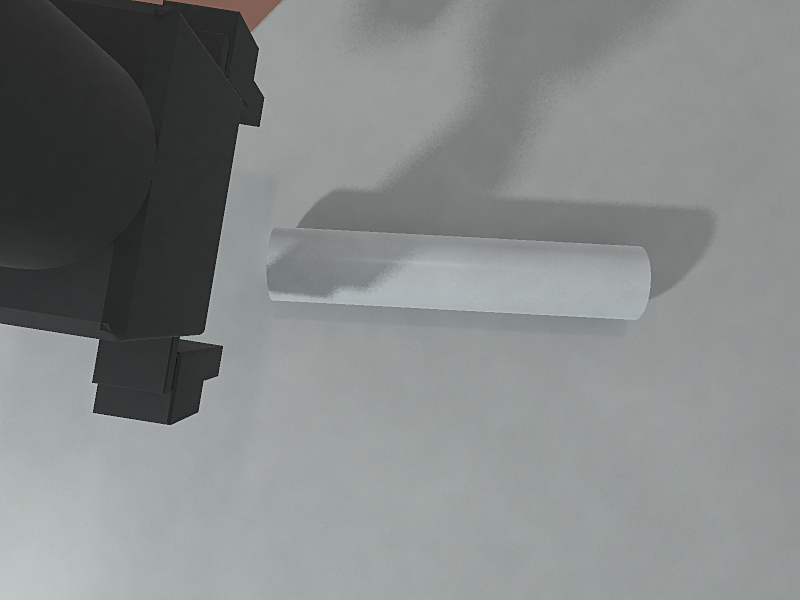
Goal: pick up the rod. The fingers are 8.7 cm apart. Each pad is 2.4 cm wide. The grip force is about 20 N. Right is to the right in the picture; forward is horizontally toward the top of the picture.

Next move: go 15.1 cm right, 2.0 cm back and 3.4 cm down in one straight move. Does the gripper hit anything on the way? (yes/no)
no
